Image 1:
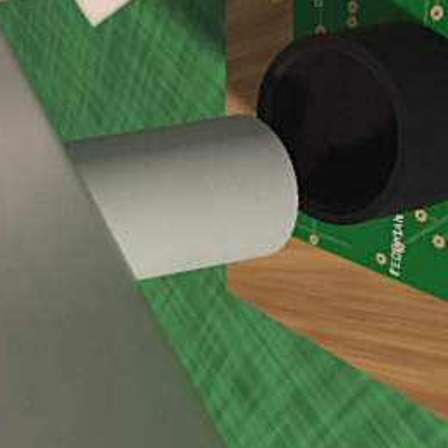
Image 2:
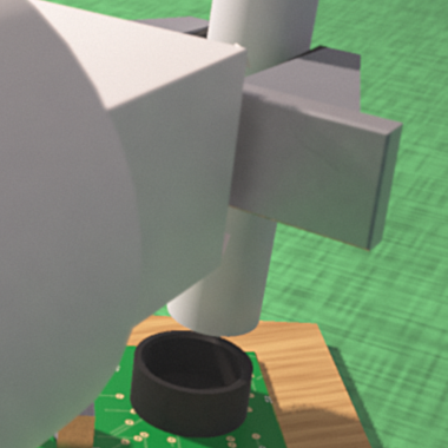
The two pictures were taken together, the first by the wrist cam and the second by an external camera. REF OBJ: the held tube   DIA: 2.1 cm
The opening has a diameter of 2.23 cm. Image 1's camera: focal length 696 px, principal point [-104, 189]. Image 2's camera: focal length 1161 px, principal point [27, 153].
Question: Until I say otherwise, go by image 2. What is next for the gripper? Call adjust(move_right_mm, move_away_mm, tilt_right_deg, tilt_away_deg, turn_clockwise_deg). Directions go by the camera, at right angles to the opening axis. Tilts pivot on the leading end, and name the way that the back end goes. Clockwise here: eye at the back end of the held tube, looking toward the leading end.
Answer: adjust(-3.1, -8.2, -2, 1, 0)

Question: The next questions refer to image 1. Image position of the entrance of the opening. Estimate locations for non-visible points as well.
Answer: [322, 131]

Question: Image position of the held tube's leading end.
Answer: [246, 185]

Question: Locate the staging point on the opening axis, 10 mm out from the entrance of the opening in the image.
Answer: [258, 143]

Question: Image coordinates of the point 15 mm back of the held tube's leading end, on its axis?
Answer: [151, 201]

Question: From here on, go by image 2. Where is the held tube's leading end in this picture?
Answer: [213, 312]

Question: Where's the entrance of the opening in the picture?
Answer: [193, 360]

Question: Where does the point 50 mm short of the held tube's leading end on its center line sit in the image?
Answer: [247, 108]

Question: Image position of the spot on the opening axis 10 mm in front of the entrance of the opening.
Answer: [198, 321]

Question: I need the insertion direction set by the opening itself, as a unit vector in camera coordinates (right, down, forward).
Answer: [-0.05, 0.93, 0.37]

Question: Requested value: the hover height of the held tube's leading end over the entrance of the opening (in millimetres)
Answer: 8.4 mm

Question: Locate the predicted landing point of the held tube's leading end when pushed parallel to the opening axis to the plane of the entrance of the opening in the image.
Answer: [209, 344]

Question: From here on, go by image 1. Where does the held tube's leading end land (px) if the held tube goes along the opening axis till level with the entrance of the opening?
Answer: [296, 174]
